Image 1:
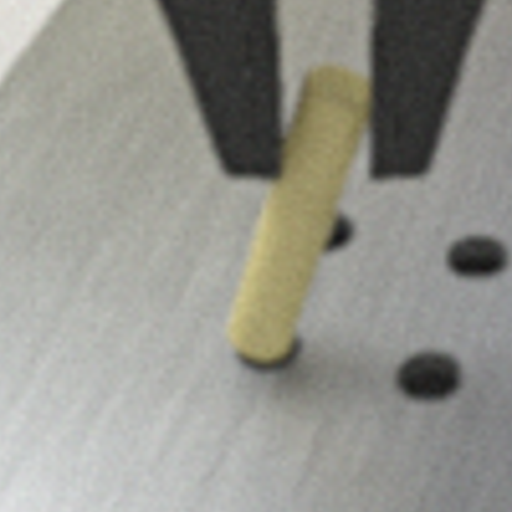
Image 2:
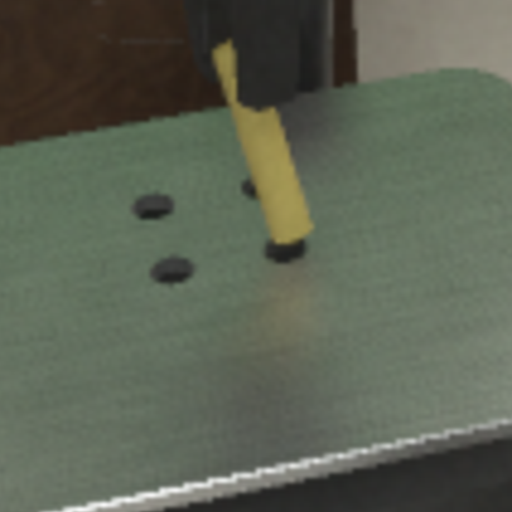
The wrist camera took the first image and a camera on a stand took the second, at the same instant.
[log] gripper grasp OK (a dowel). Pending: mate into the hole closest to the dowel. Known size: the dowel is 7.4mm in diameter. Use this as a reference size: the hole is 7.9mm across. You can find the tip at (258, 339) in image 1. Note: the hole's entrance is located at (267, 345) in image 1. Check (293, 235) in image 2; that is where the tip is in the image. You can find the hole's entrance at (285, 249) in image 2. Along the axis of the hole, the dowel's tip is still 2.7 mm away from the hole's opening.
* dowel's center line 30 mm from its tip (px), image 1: (325, 131)
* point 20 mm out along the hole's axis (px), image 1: (241, 218)
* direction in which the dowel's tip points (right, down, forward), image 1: [-0.28, 0.66, 0.70]
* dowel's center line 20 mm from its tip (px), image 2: (259, 129)
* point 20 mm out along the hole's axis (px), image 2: (277, 153)
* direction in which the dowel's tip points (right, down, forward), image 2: [0.27, 0.94, 0.21]
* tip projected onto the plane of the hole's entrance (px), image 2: (294, 248)
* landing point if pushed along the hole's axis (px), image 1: (261, 354)
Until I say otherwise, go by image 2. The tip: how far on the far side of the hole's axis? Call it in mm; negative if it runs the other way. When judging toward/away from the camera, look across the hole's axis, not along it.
0.0
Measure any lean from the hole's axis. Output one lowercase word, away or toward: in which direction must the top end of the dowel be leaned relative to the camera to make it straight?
toward
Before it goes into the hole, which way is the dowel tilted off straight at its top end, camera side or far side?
Far side
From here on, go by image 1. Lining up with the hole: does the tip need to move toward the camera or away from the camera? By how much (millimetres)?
away, 1.2 mm
